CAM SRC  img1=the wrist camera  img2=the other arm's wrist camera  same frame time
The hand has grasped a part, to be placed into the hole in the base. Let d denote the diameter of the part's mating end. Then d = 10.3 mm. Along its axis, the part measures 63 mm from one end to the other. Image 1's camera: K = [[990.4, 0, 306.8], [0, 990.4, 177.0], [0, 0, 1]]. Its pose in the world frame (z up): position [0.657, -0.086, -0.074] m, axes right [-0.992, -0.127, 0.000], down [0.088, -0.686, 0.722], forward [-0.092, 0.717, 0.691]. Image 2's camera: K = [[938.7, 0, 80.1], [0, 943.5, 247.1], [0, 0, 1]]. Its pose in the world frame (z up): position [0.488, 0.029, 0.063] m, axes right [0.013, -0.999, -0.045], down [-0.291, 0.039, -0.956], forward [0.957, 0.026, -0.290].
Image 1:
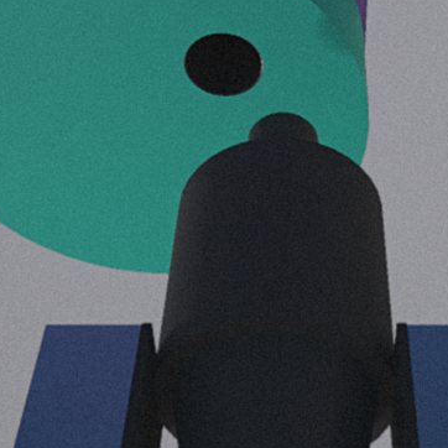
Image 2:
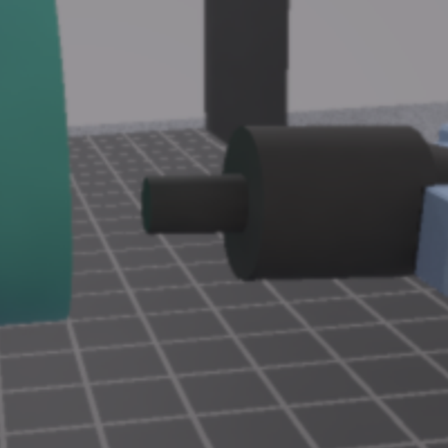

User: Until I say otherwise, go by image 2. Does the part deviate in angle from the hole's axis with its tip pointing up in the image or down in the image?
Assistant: Up

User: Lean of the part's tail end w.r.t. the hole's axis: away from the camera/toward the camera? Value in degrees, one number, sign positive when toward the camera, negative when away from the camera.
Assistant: -1

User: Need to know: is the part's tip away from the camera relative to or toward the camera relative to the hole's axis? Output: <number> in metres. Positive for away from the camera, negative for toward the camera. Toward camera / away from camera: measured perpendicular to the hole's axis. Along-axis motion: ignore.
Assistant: -0.0098

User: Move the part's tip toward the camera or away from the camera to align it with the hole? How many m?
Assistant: 0.0098 m away

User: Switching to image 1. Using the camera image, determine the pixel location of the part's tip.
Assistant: (283, 138)

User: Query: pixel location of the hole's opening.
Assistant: (223, 65)

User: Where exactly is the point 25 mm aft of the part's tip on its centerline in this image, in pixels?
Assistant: (279, 260)

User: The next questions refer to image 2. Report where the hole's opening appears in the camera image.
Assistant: (60, 212)

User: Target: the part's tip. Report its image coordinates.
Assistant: (146, 205)

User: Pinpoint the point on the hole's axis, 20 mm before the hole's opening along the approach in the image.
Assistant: (167, 204)

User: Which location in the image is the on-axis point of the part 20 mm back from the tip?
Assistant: (257, 203)

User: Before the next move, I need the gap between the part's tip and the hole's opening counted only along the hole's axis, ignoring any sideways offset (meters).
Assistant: 0.0142

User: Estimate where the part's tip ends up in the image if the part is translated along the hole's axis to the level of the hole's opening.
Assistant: (64, 211)

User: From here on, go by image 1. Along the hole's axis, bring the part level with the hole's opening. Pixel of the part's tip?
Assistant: (284, 78)
